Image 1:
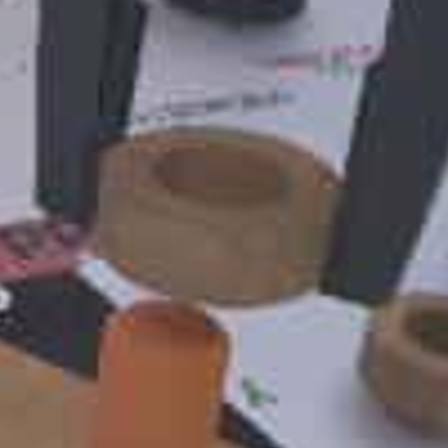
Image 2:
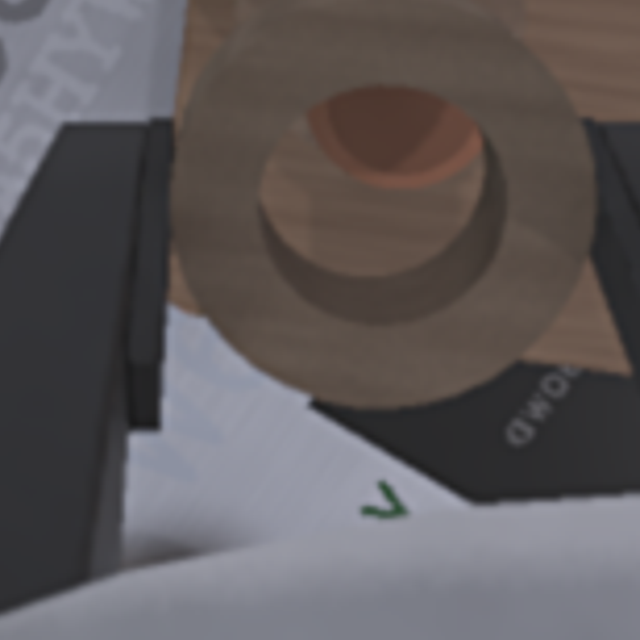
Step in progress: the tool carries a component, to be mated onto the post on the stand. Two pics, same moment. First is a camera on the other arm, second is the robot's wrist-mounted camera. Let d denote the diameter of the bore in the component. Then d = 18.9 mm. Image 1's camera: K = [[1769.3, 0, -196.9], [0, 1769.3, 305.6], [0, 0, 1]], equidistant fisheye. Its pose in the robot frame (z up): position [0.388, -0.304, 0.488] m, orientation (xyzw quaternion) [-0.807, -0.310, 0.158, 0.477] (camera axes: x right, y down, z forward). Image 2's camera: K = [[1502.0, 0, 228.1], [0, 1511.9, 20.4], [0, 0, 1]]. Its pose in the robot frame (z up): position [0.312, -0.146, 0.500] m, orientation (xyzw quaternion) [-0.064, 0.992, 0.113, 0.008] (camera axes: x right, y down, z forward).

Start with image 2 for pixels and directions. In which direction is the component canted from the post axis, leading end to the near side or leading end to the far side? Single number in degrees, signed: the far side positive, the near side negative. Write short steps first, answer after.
If it were straight, the component would be seen about 19° from end-on
It's seen about 17° from end-on
Its tail end leans 19 - 17 = 2° to the near side, so its leading end points to the far side
So: 2

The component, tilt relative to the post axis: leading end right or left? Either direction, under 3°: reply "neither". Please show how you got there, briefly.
Leading end at (369, 167)
10 mm back along its center line: (382, 203)
If it were straight, that would be at (377, 208)
The difference has a component of 5.3 px right
At about 13.15 px/mm, that's 5.3 / 13.15 = 0.4 mm
Its tail end leans asin(0.4 / 10) = 2° that way, so its leading end points left
So: neither

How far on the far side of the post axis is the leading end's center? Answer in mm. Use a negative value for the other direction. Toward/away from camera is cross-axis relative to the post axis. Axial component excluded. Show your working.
Image 2: leading end at (369, 167), post at (403, 101)
Image 1: leading end at (214, 248), post at (170, 323)
Let g be the gap along the axis, d the offset away from image 2's camera, and s the offset to the right in image 2
s ≈ -4.2 mm
In image 2 it looks 4.4 mm out along the axis: 0.29 g + 0.96 d + 0.05 s = 4.4
In image 1 it looks 10.9 mm out along the axis: 0.87 g + 0.48 d + 0.03 s = 10.9
Solving: g = 12.0 mm, d = 1.2 mm
So: 1.2

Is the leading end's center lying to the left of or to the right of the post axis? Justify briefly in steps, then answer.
Leading end at (369, 167), post at (403, 101)
Gap along the axis ≈ 11.9 mm
Pushed straight on, it lands at (361, 125)
Its miss has a component of 46.3 px left
Scale that way ≈ 11.12 px/mm
Offset = 46.3 / 11.12 = 4.2 mm
So: Left

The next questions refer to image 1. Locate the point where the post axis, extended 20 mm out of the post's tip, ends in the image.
(191, 192)

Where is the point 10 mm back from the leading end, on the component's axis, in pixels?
(222, 181)

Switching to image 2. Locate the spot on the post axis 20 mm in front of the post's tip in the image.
(425, 173)

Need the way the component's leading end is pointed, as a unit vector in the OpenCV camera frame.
[0.00, -0.18, 0.98]

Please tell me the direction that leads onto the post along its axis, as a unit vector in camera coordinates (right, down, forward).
[0.03, -0.22, 0.97]

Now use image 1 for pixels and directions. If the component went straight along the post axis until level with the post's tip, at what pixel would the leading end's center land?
(201, 325)

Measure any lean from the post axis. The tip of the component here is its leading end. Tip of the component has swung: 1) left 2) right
2

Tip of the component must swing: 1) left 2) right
1
